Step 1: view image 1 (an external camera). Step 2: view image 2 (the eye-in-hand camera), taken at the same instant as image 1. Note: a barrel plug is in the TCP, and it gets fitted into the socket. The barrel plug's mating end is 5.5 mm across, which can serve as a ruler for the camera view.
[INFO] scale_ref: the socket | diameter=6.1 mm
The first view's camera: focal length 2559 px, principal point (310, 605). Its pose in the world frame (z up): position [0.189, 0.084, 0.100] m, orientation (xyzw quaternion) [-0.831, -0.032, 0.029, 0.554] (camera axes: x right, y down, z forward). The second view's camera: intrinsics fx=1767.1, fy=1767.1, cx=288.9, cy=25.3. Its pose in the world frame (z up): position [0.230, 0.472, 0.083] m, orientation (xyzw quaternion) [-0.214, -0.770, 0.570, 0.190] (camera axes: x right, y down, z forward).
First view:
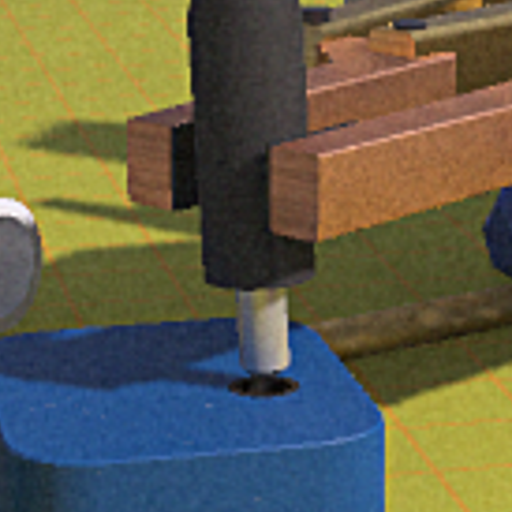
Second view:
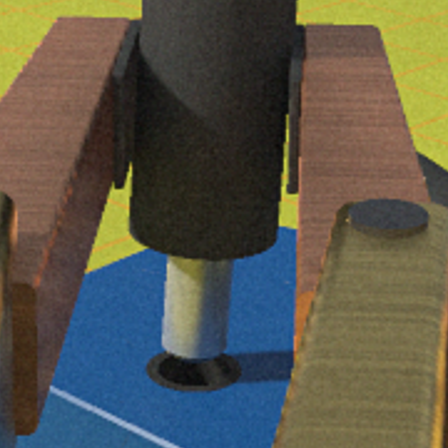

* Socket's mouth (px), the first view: (264, 386)
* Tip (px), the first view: (265, 371)
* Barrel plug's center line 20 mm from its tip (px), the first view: (255, 195)
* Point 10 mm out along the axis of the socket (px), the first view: (262, 299)
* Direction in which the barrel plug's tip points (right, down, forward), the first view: [0.05, 0.93, 0.38]
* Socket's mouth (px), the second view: (193, 369)
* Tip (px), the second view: (193, 352)
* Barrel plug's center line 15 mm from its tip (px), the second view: (206, 185)
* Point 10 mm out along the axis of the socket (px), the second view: (197, 260)
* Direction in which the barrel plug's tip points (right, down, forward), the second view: [-0.08, 0.96, 0.26]
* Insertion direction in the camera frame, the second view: [-0.05, 0.96, 0.28]
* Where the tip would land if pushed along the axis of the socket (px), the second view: (193, 370)
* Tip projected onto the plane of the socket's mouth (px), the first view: (265, 386)
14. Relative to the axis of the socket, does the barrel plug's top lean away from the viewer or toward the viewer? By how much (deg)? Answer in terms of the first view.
0 degrees
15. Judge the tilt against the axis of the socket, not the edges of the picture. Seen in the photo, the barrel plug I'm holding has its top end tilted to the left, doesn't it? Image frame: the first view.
Yes
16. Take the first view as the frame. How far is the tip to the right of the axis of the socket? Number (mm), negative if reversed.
0.2
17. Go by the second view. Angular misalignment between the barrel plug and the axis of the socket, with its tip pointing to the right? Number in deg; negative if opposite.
-2
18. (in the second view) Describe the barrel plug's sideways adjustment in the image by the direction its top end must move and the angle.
Left, 2°
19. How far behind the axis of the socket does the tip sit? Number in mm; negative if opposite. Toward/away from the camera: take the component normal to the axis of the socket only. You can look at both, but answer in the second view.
-0.2
